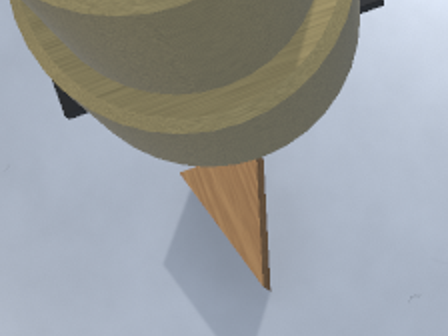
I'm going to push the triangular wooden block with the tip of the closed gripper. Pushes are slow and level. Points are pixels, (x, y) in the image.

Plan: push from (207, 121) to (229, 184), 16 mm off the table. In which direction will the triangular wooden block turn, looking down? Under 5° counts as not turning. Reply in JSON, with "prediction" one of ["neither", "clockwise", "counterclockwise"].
{"prediction": "neither"}
